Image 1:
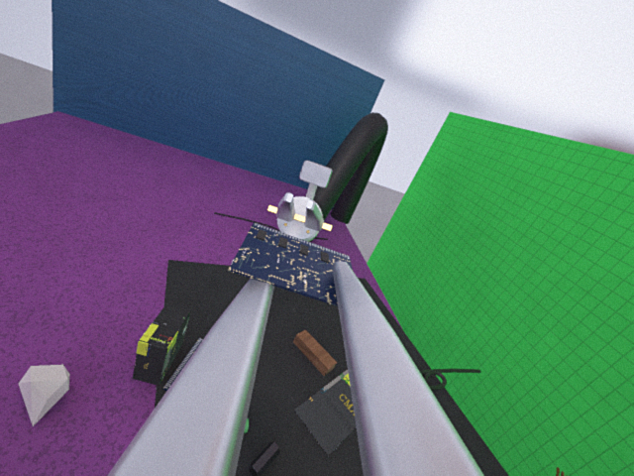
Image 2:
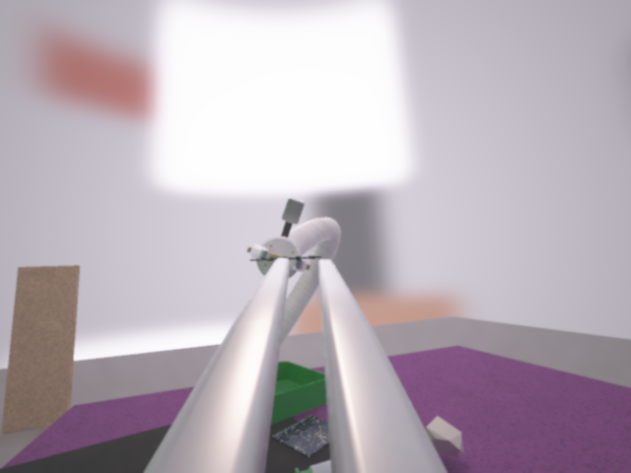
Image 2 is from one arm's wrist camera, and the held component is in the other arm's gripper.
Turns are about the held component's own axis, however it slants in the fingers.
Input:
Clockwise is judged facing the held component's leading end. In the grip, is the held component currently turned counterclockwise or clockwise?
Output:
counterclockwise

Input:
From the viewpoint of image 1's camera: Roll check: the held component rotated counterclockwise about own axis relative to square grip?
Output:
no

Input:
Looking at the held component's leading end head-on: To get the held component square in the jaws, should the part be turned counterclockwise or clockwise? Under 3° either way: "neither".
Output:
clockwise
